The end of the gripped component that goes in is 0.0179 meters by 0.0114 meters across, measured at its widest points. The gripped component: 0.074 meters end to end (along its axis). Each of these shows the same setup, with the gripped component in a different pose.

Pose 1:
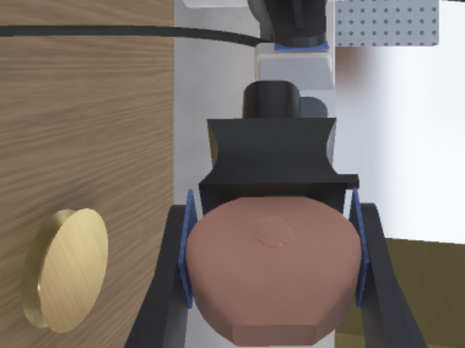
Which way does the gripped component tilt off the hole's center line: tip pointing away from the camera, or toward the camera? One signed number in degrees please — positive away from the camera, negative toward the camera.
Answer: -10
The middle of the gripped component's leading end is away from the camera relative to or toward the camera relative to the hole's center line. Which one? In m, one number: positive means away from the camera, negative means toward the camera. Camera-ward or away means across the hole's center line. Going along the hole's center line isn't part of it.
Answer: -0.0096
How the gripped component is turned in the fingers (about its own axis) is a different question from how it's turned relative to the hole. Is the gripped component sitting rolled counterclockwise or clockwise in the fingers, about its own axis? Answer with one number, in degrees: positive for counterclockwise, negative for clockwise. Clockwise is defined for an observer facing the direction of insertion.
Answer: 0
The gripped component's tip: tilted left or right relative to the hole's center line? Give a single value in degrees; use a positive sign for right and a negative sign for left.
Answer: 1
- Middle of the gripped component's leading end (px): (271, 93)
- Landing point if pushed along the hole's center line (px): (271, 91)
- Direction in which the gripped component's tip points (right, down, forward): [0.00, -0.61, 0.79]
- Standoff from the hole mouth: 0.0012 m

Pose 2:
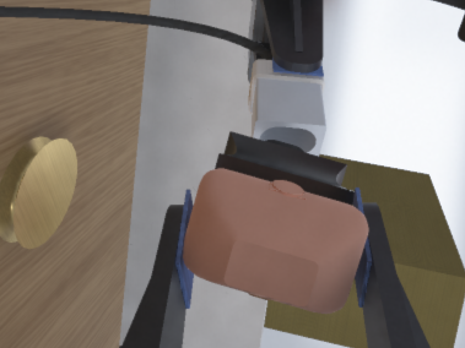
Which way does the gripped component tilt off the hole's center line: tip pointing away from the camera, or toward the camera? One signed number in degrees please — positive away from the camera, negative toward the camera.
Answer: 32
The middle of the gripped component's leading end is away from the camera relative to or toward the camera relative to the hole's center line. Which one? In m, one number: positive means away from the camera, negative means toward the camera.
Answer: -0.0041
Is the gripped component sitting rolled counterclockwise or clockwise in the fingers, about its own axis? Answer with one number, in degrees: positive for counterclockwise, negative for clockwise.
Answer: -16
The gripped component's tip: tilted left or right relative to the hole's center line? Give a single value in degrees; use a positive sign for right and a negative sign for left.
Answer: 2
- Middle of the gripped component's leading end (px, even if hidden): (281, 158)
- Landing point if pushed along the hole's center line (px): (280, 133)
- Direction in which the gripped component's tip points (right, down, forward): [0.06, -0.10, 0.99]
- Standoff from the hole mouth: 0.0113 m

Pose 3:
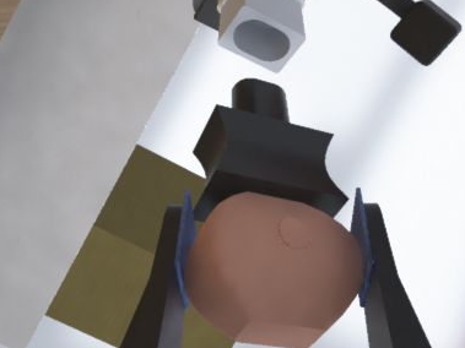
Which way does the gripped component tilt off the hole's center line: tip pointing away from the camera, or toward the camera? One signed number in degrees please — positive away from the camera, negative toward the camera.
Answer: -2
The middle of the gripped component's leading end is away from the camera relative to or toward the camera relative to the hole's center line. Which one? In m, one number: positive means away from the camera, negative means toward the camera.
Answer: 0.0068
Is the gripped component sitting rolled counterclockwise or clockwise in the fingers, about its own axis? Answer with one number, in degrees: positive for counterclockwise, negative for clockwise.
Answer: -24
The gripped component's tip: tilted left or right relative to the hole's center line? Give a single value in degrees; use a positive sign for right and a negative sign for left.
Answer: -3
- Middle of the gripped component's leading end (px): (258, 93)
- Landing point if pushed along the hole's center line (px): (258, 57)
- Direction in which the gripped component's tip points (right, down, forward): [-0.07, -0.62, 0.78]
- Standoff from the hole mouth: 0.0190 m

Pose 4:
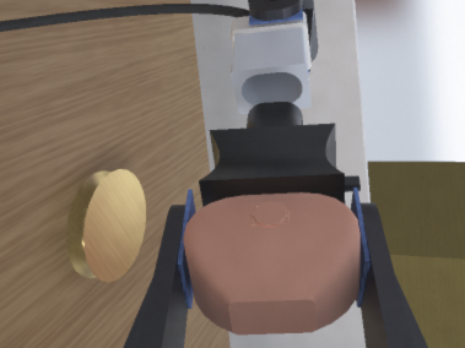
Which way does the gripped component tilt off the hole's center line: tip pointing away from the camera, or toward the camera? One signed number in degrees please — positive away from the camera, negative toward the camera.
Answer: 9
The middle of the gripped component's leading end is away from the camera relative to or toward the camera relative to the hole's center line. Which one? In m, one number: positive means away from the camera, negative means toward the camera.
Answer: 0.0055
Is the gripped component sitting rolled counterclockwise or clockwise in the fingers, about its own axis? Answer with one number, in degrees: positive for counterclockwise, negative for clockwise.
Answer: 4
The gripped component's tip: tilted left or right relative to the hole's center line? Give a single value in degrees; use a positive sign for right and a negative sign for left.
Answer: 1
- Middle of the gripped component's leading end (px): (274, 116)
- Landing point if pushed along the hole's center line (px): (274, 102)
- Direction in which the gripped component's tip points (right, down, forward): [0.02, -0.43, 0.90]
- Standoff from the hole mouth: 0.0069 m

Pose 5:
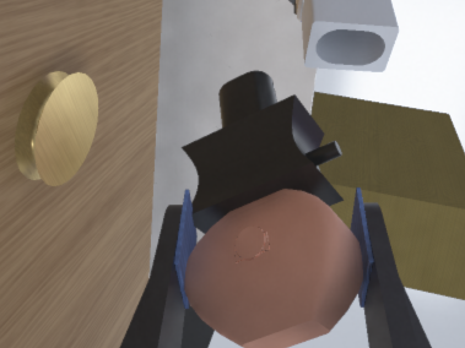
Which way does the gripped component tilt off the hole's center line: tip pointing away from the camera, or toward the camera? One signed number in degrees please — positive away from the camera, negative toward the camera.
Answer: 1
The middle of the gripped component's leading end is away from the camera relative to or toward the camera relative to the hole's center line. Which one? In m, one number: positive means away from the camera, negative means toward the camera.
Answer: 0.0131
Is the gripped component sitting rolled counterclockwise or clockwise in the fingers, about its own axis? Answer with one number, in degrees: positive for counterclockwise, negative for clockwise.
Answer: 27
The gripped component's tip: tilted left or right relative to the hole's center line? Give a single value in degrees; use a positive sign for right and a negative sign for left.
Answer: -9
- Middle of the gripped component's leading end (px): (245, 87)
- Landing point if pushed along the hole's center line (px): (245, 83)
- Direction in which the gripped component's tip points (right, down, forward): [-0.14, -0.66, 0.74]
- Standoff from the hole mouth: 0.0017 m

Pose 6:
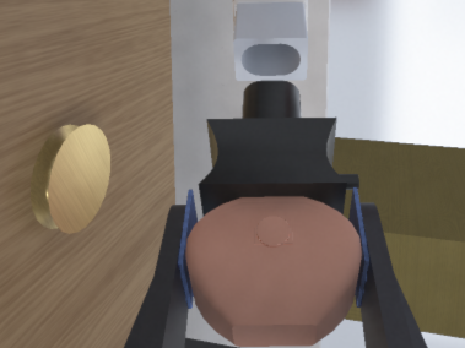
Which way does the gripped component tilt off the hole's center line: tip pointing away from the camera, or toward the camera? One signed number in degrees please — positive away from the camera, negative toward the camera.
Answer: 0
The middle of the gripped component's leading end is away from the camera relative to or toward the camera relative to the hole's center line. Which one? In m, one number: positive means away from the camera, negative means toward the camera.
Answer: 0.0000
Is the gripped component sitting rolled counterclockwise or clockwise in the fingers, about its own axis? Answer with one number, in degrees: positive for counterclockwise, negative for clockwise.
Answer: 0
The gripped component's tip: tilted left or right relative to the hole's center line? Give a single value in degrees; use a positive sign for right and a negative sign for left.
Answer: 0
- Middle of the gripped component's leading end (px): (271, 93)
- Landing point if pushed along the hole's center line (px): (270, 60)
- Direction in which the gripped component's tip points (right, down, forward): [0.00, -0.61, 0.79]
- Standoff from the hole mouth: 0.0170 m

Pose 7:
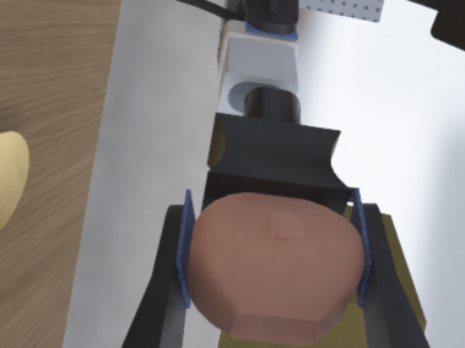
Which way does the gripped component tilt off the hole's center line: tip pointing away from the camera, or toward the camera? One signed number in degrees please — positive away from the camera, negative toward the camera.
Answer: 0
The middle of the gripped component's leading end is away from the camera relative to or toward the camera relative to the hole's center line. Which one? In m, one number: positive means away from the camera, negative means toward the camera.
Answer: -0.0051
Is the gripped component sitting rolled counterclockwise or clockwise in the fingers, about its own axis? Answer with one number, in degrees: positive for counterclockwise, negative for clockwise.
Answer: -12
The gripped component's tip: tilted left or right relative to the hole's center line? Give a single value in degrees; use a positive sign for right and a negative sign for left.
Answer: 1
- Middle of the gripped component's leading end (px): (272, 101)
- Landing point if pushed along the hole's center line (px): (271, 86)
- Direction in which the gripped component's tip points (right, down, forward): [0.00, -0.55, 0.84]
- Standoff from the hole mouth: 0.0078 m
